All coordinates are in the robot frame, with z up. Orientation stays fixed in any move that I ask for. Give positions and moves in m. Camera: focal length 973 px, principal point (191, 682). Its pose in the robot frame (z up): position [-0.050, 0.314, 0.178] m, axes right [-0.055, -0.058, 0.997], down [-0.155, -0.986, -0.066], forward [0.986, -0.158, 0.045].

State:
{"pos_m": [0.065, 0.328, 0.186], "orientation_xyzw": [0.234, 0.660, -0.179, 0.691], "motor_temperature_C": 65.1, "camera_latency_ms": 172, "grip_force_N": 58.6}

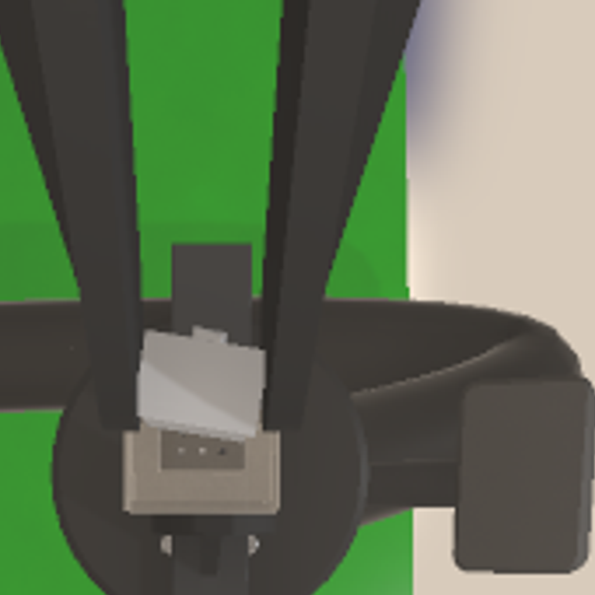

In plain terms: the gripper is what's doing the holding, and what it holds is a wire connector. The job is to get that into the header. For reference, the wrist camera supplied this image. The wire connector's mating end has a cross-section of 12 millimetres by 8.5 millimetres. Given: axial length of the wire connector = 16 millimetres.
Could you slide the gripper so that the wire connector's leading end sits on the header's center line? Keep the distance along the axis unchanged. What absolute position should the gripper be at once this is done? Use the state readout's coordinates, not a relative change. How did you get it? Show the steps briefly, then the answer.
Now at [0.065, 0.328, 0.186]
Move by [0.000, -0.003, 0.000]
x: 0.065 + 0.000 = 0.065
y: 0.328 - 0.003 = 0.325
z: 0.186 + 0.000 = 0.186
So: [0.065, 0.325, 0.186]
